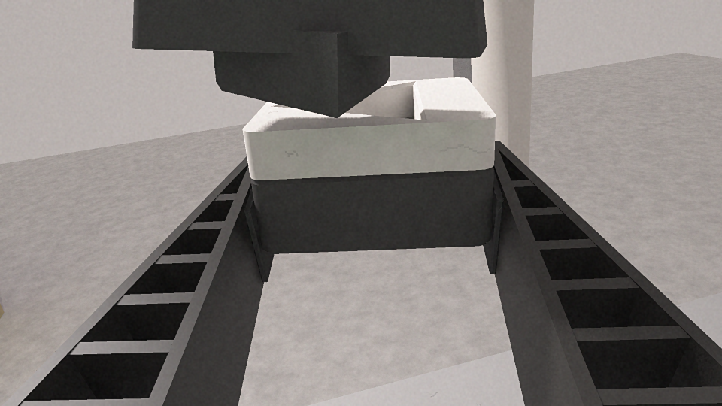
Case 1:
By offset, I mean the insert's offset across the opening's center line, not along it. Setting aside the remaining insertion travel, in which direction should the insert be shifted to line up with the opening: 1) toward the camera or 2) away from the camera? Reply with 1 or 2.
2
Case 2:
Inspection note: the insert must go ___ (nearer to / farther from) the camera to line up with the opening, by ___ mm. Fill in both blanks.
Farther from, 19 mm
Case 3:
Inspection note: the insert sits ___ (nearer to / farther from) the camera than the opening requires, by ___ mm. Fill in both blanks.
Nearer to, 19 mm
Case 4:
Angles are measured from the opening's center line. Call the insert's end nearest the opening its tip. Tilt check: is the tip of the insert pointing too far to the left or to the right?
left
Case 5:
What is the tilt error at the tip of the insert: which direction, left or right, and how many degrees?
Left, 4°
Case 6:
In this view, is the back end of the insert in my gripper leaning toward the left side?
No
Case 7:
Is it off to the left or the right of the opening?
left
